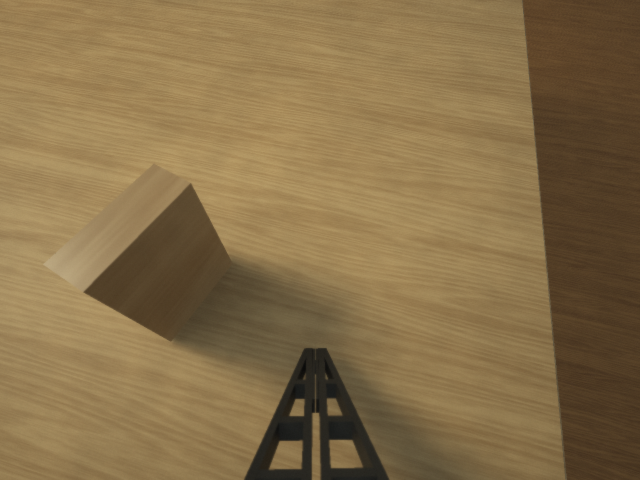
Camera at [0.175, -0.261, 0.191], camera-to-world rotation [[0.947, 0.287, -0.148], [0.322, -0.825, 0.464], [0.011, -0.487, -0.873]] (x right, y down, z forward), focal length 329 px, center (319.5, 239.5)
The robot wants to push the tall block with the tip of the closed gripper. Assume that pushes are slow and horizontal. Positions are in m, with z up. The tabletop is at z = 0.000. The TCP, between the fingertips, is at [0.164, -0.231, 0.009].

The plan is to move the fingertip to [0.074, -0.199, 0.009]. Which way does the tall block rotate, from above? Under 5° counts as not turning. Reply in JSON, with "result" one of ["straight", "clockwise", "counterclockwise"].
{"result": "counterclockwise"}

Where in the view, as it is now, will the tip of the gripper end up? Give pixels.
[193, 254]

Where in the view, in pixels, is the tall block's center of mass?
[163, 263]
